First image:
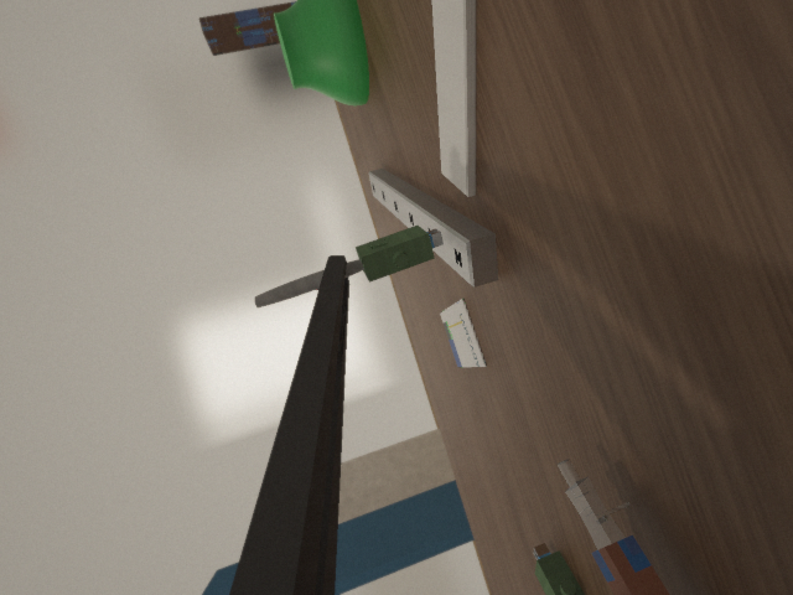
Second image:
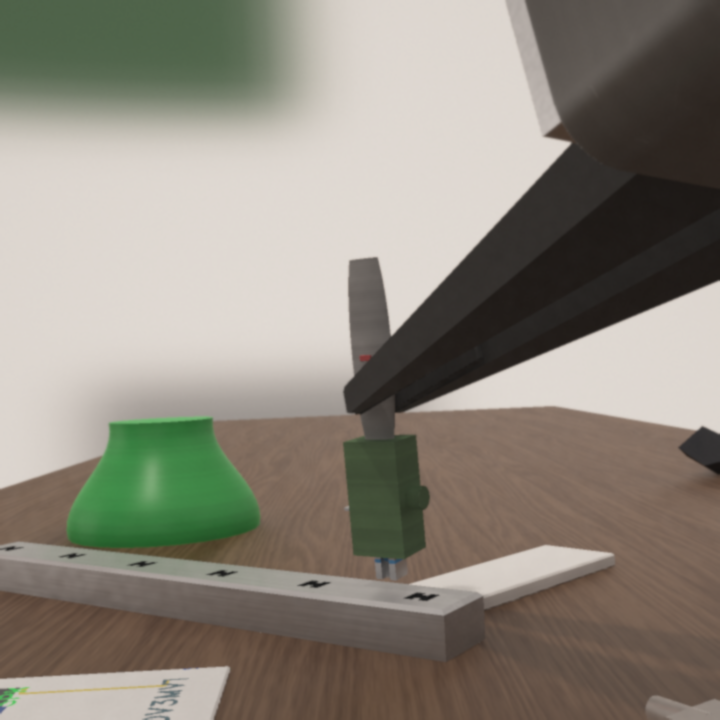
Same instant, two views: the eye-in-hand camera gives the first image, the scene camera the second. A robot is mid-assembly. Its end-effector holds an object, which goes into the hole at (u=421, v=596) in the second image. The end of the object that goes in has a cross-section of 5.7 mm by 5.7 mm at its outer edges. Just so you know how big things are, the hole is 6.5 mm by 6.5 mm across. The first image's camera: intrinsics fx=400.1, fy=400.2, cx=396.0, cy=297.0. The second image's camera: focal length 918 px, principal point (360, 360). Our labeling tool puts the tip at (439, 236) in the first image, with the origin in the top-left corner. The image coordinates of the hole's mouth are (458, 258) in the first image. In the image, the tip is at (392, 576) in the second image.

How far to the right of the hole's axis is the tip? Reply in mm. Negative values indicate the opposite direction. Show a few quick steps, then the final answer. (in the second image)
Tip at (392, 576), hole at (421, 596)
Gap along the axis ≈ 2.3 mm
Pushed straight in, it lands at (392, 585)
Its miss has a component of 28.6 px to the left
Scale that way ≈ 4.18 px/mm
Offset = 28.6 / 4.18 = 6.8 mm
So: -6.8

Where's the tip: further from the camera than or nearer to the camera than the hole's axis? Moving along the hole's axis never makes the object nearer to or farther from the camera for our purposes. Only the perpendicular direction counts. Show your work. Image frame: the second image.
The second image: tip at (392, 576), hole at (421, 596)
The first image: tip at (439, 236), hole at (458, 258)
Let g be the gap along the axis, d the offset away from the second image's camera, and s the offset to the right in the second image
s ≈ -6.8 mm
In the second image it looks 5.0 mm out along the axis: 0.97 g + 0.24 d = 5.0
In the first image it looks -10.7 mm across the axis (down is positive): -0.99 d - 0.12 s = -10.7
Solving: g = 2.3 mm, d = 11.6 mm
So: Further

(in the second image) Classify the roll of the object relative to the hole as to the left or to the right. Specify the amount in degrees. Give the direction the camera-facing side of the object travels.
2° right

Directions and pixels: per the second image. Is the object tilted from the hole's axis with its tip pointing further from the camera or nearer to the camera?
Further

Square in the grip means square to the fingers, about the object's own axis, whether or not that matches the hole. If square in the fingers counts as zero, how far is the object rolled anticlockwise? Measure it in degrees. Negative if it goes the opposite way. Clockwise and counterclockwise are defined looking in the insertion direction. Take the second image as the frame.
26
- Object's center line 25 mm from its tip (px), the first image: (383, 256)
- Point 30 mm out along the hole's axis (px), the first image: (386, 278)
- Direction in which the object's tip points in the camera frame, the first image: [0.93, -0.35, 0.11]
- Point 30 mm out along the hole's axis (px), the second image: (415, 467)
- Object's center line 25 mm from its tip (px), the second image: (383, 475)
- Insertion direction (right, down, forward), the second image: [0.04, 1.00, -0.01]
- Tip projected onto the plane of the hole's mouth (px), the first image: (445, 234)

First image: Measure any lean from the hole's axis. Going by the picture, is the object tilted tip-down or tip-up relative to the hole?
tip-up

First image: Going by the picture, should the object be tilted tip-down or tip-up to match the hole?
tip-down
